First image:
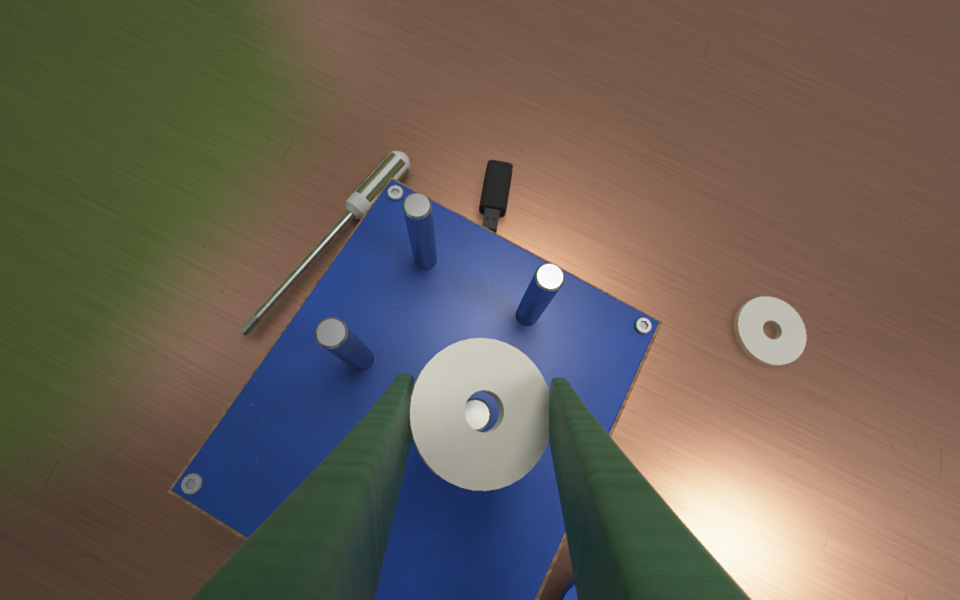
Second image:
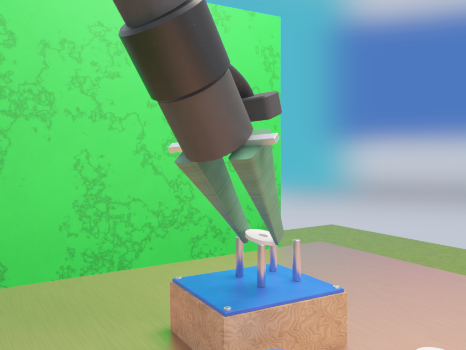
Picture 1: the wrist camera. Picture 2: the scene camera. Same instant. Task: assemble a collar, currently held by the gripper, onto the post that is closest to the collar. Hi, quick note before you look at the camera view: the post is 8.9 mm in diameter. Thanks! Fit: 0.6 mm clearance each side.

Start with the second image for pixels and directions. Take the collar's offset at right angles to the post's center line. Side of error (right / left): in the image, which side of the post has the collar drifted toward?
Right
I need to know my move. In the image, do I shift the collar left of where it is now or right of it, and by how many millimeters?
Left of it, 1.1 mm
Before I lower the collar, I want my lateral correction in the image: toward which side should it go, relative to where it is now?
The left.
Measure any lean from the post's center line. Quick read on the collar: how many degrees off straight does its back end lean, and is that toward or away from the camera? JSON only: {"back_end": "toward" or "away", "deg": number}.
{"back_end": "toward", "deg": 6.5}
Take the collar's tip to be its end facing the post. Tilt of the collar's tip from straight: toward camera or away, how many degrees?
Away, 6.5°
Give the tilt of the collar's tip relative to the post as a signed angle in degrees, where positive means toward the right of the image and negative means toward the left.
-11.1°
